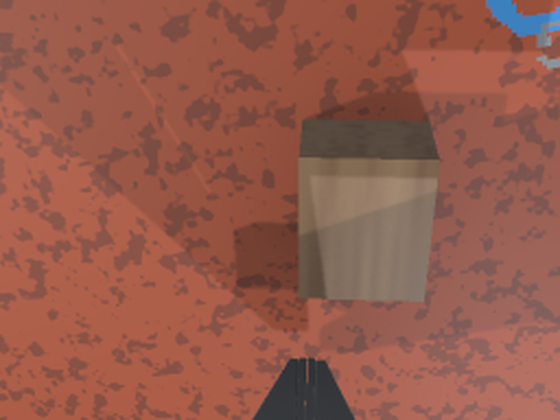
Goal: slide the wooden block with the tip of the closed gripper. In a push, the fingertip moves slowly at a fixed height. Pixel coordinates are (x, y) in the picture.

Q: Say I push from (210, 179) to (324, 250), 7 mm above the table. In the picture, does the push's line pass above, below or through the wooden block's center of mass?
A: Below it

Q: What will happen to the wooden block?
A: It slides, and turns counterclockwise by about 30° (seen from above).
